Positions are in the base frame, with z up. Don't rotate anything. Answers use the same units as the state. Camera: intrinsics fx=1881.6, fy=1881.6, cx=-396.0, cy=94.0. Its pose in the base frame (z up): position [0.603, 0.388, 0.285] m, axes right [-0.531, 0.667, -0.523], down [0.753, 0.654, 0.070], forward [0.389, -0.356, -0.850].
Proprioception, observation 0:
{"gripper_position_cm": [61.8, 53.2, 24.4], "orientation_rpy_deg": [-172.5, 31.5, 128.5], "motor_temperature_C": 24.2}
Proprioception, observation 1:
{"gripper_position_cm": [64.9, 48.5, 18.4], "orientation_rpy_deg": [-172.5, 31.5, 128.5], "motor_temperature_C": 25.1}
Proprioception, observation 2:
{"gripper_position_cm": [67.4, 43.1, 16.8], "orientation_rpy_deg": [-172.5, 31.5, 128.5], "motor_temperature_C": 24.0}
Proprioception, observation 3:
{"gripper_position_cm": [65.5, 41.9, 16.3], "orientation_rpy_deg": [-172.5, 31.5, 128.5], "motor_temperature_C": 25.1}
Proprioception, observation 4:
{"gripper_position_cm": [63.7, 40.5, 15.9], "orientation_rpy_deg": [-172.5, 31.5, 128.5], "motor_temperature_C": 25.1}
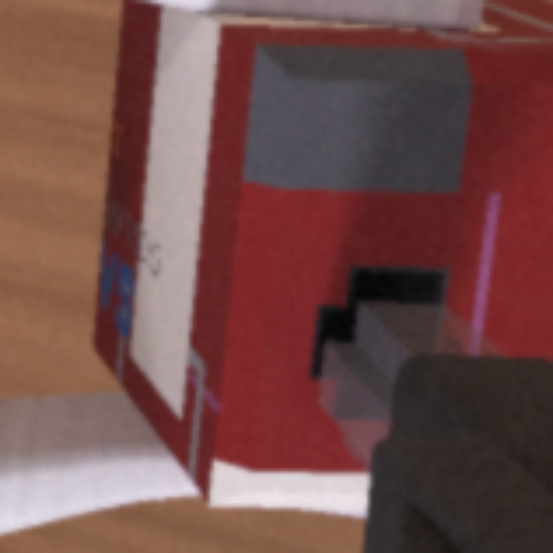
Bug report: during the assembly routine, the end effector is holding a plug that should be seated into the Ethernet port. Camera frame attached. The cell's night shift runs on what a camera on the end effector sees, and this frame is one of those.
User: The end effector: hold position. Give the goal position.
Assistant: [63.7, 40.5, 15.9]

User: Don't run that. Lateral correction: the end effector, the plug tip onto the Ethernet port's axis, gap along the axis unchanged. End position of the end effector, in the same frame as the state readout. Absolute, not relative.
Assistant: [63.5, 40.4, 15.9]
